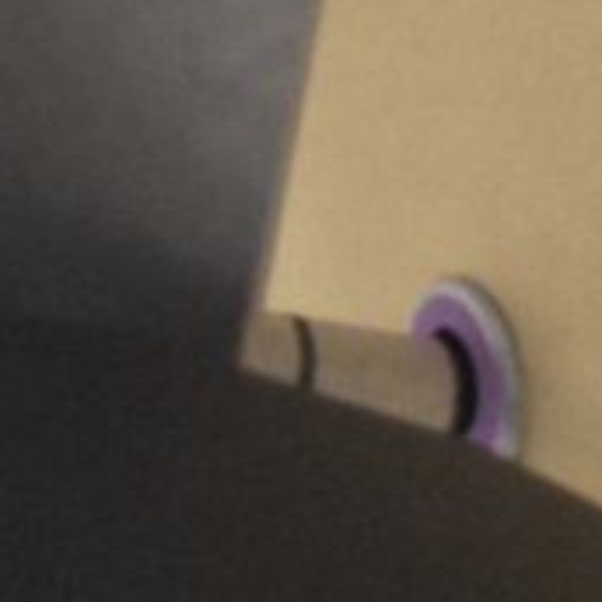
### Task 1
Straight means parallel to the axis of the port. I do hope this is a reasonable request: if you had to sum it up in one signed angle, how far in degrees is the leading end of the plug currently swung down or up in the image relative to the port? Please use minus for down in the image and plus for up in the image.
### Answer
-6°

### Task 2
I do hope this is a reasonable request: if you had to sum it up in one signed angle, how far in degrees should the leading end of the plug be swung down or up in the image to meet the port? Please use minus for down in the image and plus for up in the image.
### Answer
+6°

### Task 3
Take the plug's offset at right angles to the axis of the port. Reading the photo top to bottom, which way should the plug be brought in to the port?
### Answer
Toward the top

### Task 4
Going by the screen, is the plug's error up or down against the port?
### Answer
The error is down on the screen.
